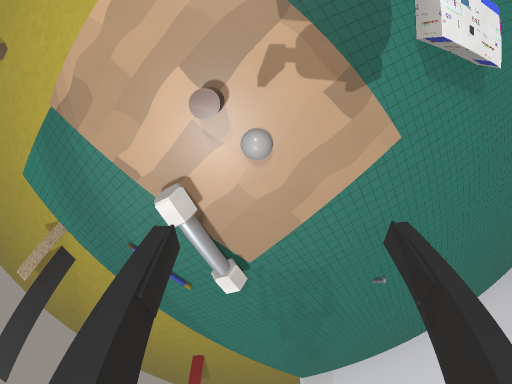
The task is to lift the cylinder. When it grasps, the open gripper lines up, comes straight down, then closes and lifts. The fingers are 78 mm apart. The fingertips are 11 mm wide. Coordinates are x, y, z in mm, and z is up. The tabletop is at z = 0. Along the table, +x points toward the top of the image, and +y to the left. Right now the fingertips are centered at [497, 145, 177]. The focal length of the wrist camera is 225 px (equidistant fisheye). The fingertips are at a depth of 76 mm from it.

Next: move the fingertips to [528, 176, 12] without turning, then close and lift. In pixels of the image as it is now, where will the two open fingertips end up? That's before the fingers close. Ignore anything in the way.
[197, 100] and [276, 97]

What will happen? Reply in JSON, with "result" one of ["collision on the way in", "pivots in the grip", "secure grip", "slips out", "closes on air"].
{"result": "collision on the way in"}
